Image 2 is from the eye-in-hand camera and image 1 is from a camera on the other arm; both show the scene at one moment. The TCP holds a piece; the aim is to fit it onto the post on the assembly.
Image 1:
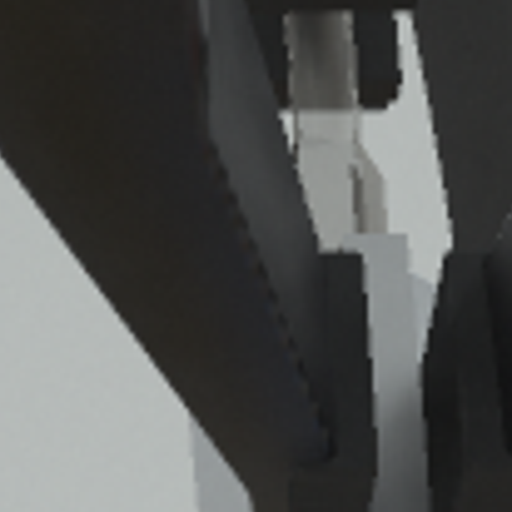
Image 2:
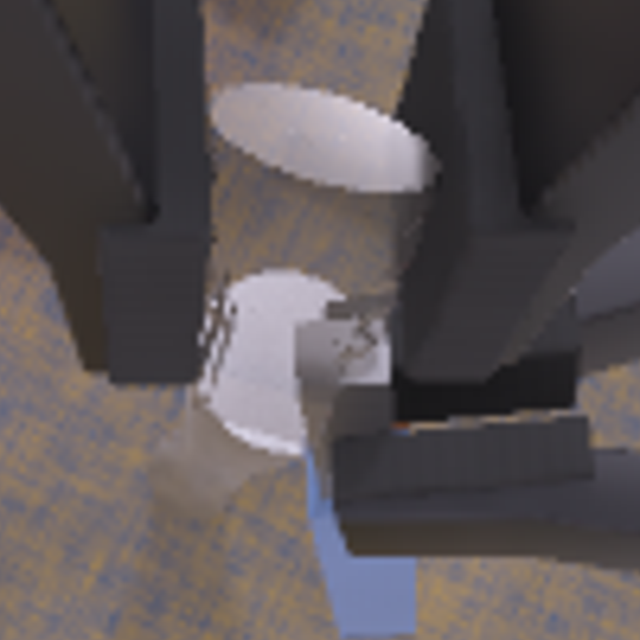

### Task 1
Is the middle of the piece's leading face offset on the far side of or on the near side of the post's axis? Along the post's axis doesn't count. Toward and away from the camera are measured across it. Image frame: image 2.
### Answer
Near side

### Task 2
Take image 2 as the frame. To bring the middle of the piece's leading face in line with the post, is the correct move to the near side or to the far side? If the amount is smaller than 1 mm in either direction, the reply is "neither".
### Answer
Far side

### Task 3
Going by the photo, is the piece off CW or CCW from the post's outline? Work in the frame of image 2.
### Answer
It's off 20° CW.

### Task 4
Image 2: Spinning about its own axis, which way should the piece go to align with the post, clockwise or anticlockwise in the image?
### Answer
It should go anticlockwise.

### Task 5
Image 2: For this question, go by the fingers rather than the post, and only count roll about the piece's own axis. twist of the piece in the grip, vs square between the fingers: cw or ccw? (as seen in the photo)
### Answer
cw

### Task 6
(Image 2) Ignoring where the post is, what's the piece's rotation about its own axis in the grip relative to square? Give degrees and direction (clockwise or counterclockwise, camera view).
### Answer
20° clockwise

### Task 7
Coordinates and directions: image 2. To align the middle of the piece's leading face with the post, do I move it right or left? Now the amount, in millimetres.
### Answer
9.1 mm right

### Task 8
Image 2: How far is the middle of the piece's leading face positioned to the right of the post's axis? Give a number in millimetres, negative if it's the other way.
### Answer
-9.1

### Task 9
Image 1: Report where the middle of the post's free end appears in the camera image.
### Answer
(372, 255)

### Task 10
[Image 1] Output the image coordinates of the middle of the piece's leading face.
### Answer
(336, 270)

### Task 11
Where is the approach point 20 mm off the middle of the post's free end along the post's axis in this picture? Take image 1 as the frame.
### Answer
(361, 134)

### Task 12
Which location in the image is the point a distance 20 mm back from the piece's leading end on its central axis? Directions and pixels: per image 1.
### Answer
(328, 142)

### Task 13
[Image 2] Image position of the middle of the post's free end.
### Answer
(341, 352)

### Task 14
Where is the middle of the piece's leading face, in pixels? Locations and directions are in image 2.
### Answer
(269, 383)

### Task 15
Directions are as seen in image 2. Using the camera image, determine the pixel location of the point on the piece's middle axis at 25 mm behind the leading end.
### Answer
(287, 303)

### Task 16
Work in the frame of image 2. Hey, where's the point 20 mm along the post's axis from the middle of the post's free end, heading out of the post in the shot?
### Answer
(332, 288)

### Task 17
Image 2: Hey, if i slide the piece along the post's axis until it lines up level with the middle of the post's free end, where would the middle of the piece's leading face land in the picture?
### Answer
(271, 390)

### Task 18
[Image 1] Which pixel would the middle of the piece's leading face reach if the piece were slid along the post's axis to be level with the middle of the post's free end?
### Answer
(337, 287)
